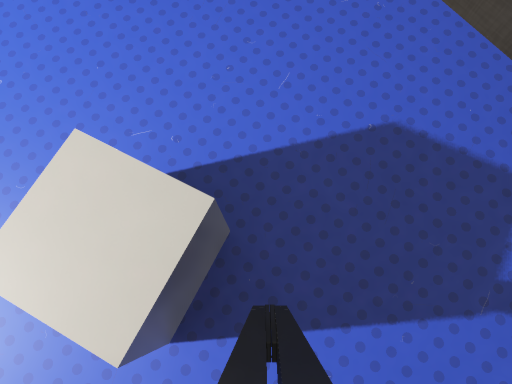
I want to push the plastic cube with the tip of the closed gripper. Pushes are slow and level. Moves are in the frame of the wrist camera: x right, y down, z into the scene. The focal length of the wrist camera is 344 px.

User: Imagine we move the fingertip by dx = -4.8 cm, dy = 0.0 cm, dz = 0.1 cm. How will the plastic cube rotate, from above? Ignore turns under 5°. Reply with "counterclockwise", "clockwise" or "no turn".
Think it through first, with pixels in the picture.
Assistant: The push goes from (269, 312) to (143, 312).
In the picture, it goes mostly left.
The center of mass is at (127, 248). Projected to the push's height, it's at (119, 245).
The push's line passes below the center of mass.
Pushing left, below the center of mass, turns it clockwise.
Answer: clockwise
